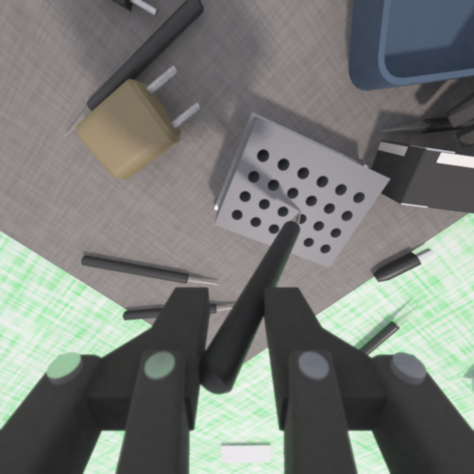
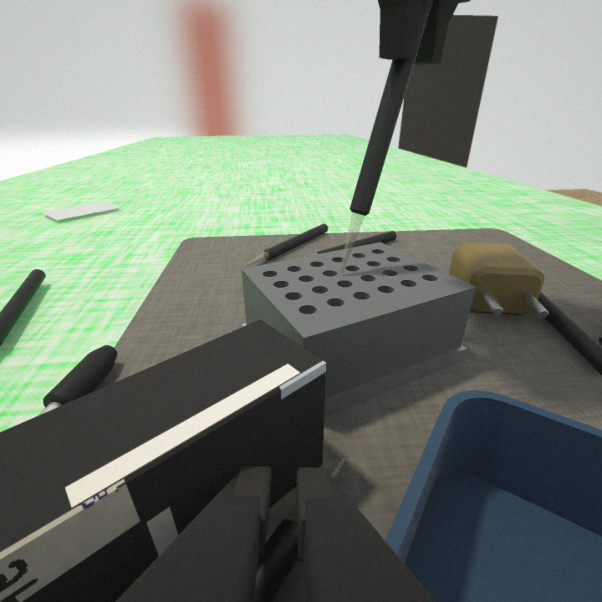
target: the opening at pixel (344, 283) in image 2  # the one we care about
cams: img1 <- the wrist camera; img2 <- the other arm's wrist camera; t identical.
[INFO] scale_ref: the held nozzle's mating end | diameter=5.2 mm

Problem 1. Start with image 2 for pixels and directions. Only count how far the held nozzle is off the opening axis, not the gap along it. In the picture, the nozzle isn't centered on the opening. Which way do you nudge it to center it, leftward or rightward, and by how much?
Rightward, 2 mm

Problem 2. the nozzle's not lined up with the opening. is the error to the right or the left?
to the left

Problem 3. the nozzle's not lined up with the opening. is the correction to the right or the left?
to the right

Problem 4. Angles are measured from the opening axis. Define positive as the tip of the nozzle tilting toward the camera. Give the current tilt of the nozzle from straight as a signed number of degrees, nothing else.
18

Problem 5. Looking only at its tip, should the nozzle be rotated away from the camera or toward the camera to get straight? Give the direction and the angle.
Away from the camera, 18°

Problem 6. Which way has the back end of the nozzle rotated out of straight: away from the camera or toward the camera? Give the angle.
Away from the camera, 18°

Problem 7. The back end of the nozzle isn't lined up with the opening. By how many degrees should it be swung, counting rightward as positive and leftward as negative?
-13°

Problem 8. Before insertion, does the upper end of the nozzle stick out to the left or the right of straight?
right

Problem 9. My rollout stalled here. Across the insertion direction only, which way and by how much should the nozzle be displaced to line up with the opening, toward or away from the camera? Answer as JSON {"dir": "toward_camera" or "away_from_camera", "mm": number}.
{"dir": "toward_camera", "mm": 8}

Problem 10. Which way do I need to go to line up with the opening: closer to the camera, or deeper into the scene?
Closer to the camera.
